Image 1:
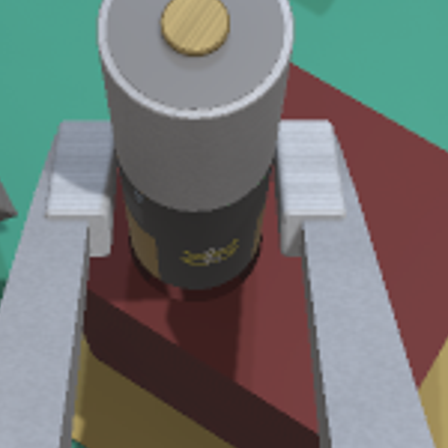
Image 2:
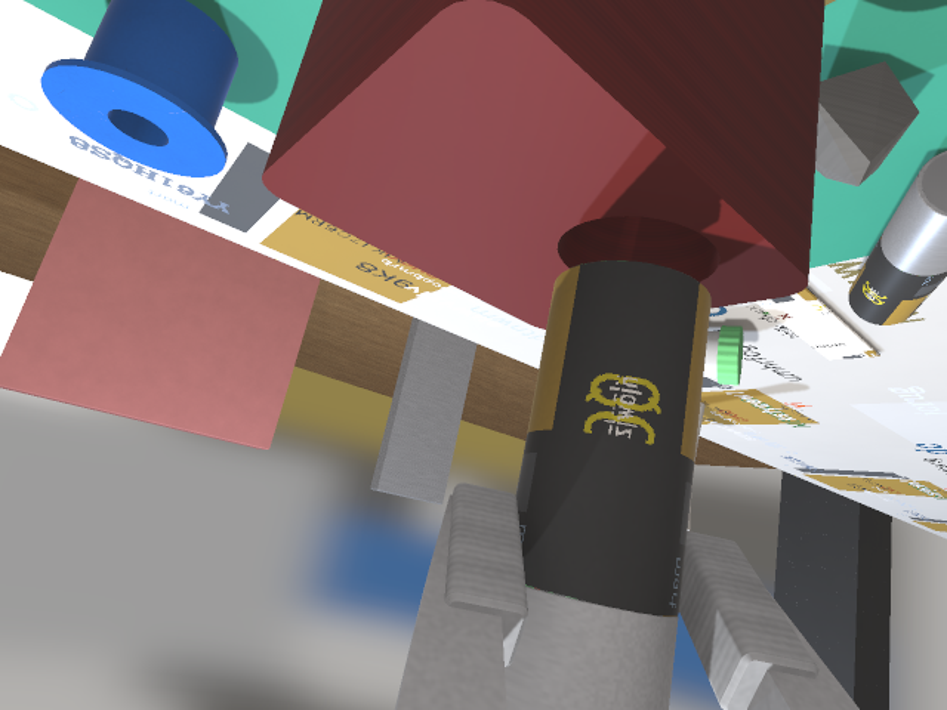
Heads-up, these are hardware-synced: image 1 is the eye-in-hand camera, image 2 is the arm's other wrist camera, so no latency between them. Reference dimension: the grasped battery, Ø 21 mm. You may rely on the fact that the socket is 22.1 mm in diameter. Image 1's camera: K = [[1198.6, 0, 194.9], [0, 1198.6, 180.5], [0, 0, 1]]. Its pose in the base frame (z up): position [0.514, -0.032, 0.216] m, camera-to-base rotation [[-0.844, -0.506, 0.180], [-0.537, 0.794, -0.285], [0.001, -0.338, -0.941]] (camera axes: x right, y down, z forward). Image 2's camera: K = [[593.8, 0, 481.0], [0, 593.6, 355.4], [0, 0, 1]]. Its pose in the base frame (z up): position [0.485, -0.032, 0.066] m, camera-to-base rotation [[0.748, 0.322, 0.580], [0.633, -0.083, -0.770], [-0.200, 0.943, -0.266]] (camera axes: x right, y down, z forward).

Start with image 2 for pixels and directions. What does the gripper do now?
It's lined up and straight, so slide it straight in.
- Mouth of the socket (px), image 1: (195, 236)
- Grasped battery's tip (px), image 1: (195, 226)
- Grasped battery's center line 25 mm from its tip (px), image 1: (195, 173)
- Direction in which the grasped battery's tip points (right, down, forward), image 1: [0.00, 0.34, 0.94]
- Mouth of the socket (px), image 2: (635, 257)
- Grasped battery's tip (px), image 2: (630, 293)
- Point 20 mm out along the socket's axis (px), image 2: (615, 394)
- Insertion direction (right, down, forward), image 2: [0.20, -0.94, 0.27]
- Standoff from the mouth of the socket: 0.55 cm
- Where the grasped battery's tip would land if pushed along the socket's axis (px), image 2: (635, 257)
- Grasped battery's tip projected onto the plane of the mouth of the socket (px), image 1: (195, 236)
